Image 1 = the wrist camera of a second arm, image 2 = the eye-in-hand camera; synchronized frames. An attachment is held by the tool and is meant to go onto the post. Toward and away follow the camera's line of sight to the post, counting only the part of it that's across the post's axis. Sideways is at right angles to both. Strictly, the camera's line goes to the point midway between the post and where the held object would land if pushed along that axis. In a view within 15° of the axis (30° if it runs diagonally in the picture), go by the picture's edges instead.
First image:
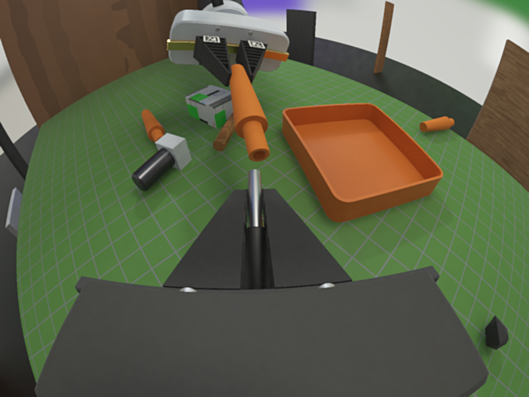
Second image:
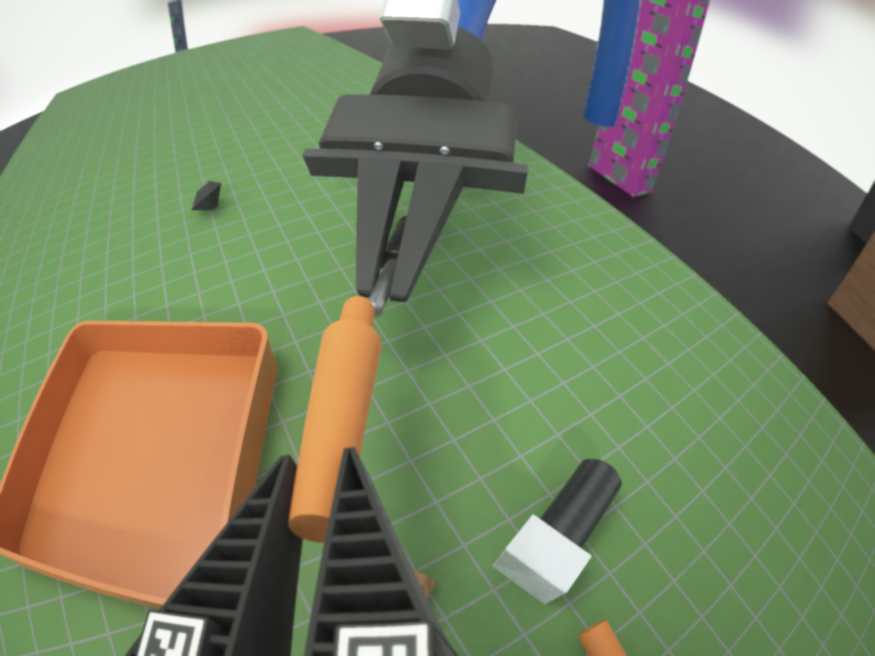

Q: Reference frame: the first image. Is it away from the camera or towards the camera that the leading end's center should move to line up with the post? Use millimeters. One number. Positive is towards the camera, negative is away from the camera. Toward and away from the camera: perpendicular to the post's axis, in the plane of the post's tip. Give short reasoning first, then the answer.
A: The first image: leading end at [259, 155], post at [254, 172]
The second image: leading end at [359, 309], post at [372, 311]
Let g be the gap along the axis, d the offset away from the first image's camera, and s the offset to the right in the first image
s ≈ 3.4 mm
In the first image it looks 9.7 mm out along the axis: 0.77 g - 0.63 d + 0.01 s = 9.7
In the second image it looks 1.5 mm out along the axis: 0.66 g + 0.7 d + 0.26 s = 1.5
Solving: g = 7.5 mm, d = -6.2 mm
Final answer: -6.2

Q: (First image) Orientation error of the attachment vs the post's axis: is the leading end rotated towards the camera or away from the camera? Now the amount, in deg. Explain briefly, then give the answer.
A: Leading end at [259, 155]
50 mm back along its center line: [245, 102]
If it were straight, that would be at [257, 107]
The difference has a component of 5.7 px towards the camera
At about 1.11 px/mm, that's 5.7 / 1.11 = 5.1 mm
Its tail end leans asin(5.1 / 50) = 6° that way, so its leading end points away from the camera
Final answer: 6° away

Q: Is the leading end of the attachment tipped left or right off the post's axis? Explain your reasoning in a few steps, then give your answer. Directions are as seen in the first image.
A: Leading end at [259, 155]
50 mm back along its center line: [245, 102]
If it were straight, that would be at [257, 107]
The difference has a component of 12.2 px left
At about 1.37 px/mm, that's 12.2 / 1.37 = 8.9 mm
Its tail end leans asin(8.9 / 50) = 10° that way, so its leading end points right
Final answer: Right
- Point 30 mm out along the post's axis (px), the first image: [253, 137]
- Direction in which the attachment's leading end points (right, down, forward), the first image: [0.22, 0.87, -0.43]
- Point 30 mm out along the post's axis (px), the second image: [351, 361]
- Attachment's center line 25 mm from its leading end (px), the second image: [350, 347]
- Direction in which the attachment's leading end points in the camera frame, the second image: [-0.02, -0.56, 0.83]
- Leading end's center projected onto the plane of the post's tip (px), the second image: [364, 298]
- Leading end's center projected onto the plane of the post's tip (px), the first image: [259, 165]

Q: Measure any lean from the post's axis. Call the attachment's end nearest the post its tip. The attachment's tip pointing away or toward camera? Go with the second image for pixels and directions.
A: away

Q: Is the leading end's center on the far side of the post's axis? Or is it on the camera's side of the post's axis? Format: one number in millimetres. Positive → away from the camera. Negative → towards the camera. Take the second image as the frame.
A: -4.5

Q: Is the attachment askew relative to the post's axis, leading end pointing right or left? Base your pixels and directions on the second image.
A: Left

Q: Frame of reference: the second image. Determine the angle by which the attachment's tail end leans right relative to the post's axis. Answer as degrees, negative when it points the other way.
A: 7
